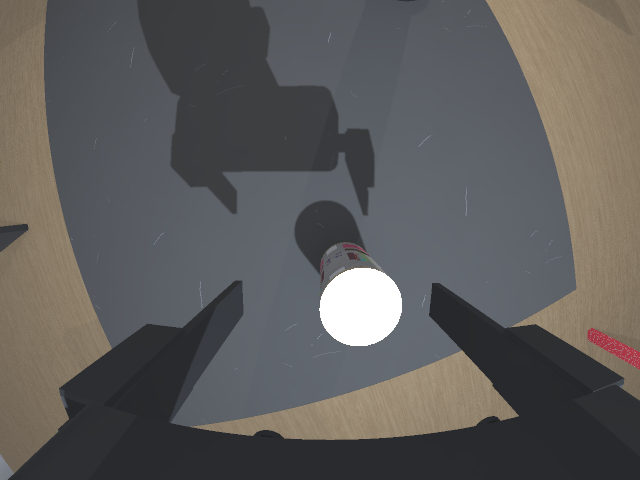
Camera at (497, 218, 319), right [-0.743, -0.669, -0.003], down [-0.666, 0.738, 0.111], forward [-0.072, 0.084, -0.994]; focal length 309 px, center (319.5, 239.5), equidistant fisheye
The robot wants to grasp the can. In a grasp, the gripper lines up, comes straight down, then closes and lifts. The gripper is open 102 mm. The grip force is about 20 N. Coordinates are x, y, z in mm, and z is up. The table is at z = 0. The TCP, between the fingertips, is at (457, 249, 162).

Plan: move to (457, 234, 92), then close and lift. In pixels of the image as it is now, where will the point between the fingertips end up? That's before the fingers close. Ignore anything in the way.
(346, 256)

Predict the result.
A finger catches its edge, and pushes it aside.

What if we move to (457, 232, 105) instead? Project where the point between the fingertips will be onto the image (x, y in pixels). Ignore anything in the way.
(349, 258)

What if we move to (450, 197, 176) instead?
(422, 239)
